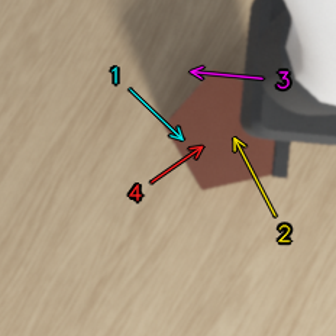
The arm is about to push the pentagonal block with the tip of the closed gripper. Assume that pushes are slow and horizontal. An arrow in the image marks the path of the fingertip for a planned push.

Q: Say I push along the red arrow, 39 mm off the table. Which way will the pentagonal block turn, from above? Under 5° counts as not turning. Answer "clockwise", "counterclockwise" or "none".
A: none

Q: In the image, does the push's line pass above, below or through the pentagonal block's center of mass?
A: Through it

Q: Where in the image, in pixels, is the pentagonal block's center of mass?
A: [224, 131]

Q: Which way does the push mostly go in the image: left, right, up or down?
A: right

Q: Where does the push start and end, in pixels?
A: From [151, 182] to [202, 146]
